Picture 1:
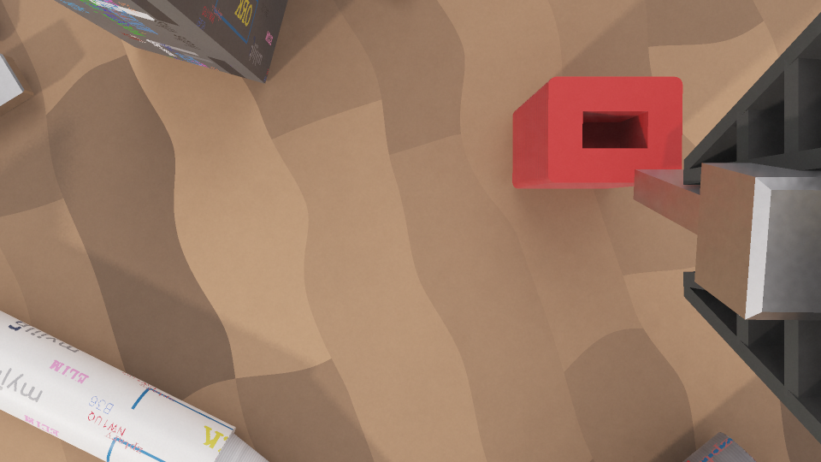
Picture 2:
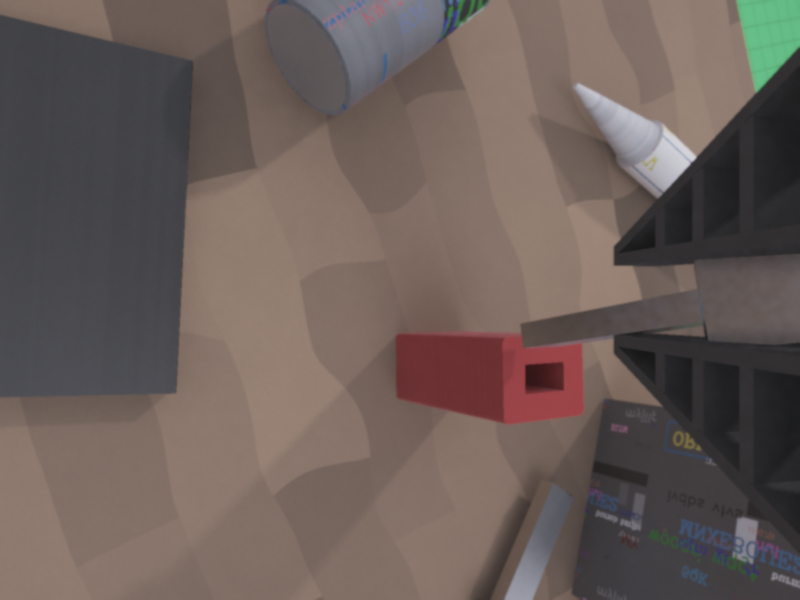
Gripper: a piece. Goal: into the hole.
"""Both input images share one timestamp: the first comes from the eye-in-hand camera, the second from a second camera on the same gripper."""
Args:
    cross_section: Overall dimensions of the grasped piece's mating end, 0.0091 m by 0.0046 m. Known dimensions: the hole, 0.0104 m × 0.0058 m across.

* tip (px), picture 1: (663,184)
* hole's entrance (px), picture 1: (615,129)
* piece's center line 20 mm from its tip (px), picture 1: (707,202)
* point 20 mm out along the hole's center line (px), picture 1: (655,114)
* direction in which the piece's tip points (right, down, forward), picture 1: [0.05, -0.17, 0.98]
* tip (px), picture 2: (537,335)
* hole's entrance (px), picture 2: (544,377)
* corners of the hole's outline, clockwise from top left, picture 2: (524,364), (563,361), (564,390), (525,394)
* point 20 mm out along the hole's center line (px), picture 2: (627,387)
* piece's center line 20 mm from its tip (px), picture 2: (627,320)
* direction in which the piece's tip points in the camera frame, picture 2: [-0.53, 0.17, 0.83]
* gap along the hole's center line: 4.9 mm
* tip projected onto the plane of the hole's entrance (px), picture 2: (520,334)
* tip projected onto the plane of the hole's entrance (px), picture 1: (653,185)

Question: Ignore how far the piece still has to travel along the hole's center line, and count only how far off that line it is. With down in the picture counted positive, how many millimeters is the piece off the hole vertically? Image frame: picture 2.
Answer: -8.0 mm

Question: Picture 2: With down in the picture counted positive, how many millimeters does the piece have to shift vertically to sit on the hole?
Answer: 8.0 mm

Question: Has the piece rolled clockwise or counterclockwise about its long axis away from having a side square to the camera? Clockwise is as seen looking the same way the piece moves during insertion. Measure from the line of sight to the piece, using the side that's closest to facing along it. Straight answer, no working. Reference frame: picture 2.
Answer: clockwise

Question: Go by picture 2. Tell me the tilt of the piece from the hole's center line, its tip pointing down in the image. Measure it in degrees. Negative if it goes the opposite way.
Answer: 8

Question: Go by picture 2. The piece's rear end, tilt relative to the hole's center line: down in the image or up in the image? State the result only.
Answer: up

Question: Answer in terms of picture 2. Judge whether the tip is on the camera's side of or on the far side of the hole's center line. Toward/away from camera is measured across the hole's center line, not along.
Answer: camera's side

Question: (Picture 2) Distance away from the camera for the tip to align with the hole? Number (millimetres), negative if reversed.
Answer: 7.0

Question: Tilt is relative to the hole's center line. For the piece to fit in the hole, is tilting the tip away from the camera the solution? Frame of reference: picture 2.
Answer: Yes

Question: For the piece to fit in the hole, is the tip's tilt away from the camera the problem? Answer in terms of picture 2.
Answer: No
